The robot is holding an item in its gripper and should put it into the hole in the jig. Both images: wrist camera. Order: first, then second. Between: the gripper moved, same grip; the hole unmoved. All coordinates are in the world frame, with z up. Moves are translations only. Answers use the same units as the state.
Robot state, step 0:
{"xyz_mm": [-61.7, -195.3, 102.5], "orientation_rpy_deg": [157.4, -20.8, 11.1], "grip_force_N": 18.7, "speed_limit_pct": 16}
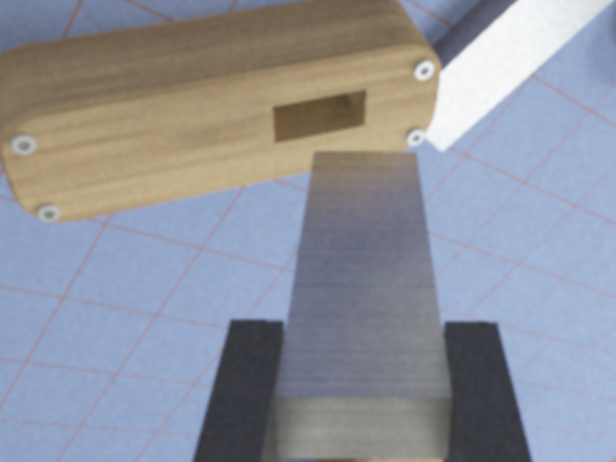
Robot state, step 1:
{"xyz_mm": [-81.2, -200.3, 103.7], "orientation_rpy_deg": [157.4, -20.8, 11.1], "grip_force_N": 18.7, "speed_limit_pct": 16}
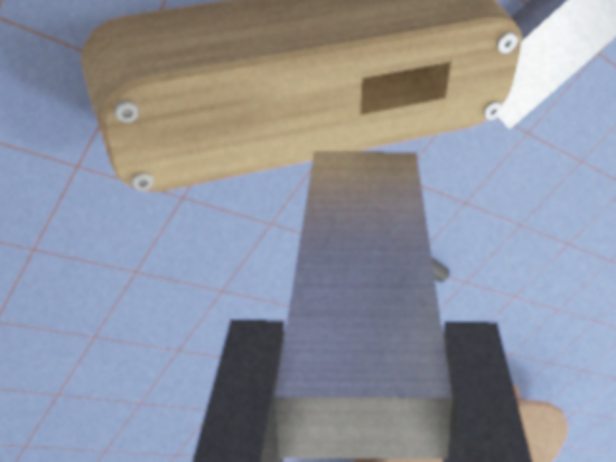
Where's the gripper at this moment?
[-81.2, -200.3, 103.7]
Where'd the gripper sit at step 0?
[-61.7, -195.3, 102.5]
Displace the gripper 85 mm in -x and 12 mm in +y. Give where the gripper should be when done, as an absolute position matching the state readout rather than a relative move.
[-166.2, -188.3, 103.7]
